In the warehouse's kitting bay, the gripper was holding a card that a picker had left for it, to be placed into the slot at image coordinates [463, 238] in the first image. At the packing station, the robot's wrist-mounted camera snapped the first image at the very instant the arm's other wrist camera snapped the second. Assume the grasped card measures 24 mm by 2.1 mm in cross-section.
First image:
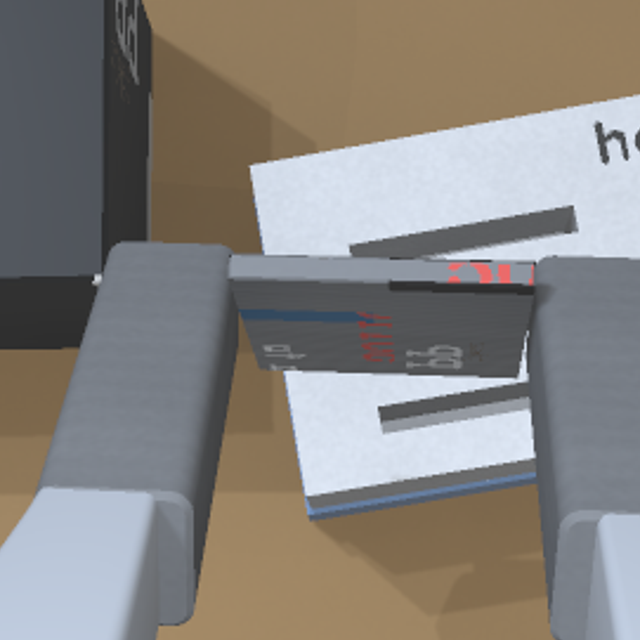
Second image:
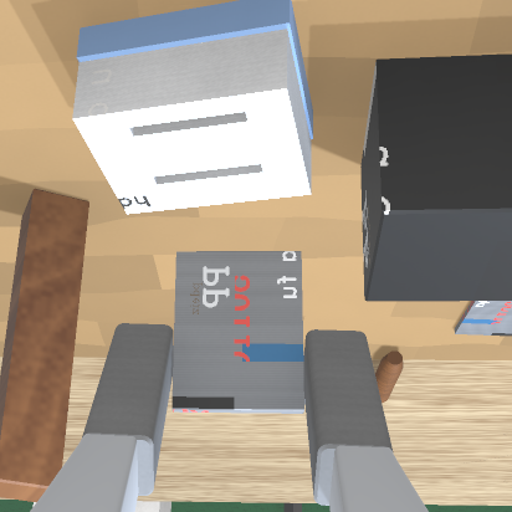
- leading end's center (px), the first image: [388, 363]
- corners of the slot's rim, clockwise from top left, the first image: [348, 245], [573, 205], [578, 231], [353, 271]
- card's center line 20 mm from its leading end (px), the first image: [383, 308]
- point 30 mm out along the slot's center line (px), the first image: [474, 167]
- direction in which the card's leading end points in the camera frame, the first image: [0.12, 0.24, 0.96]
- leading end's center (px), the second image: [238, 253]
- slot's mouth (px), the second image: [207, 174]
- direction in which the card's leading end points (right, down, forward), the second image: [0.04, -0.95, 0.32]
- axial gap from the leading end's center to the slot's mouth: 31.6 mm
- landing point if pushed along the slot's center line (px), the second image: [242, 119]
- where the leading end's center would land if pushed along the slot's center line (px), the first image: [387, 411]

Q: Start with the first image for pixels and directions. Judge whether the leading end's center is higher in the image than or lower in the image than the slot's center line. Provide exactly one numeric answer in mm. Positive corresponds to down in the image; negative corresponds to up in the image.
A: 19.1

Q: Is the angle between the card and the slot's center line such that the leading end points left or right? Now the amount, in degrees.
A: 1° right

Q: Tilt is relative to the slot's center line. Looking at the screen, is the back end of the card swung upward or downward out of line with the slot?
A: upward

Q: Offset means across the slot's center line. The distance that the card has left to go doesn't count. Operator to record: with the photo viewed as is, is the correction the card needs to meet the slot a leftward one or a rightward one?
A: Rightward

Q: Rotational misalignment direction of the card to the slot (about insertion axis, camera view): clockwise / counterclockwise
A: clockwise

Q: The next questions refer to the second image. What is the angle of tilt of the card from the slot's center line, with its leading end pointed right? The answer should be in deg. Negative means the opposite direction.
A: -1

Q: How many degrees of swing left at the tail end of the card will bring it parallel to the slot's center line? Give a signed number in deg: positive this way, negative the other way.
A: 1
